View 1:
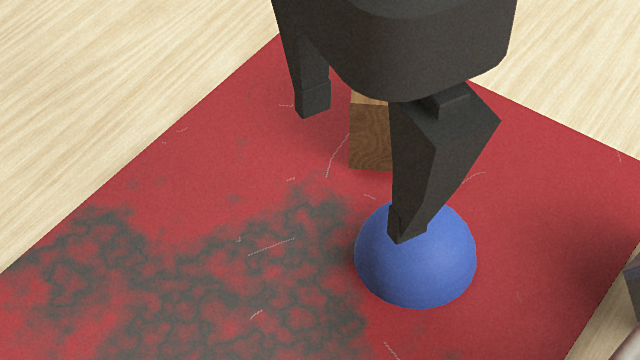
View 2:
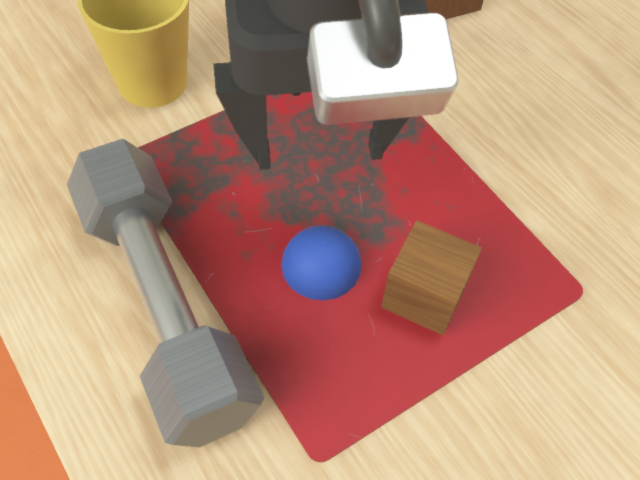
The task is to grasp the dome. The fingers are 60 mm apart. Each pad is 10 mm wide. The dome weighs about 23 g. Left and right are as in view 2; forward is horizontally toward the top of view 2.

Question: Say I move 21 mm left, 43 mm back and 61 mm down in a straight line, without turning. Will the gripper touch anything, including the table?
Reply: Yes.
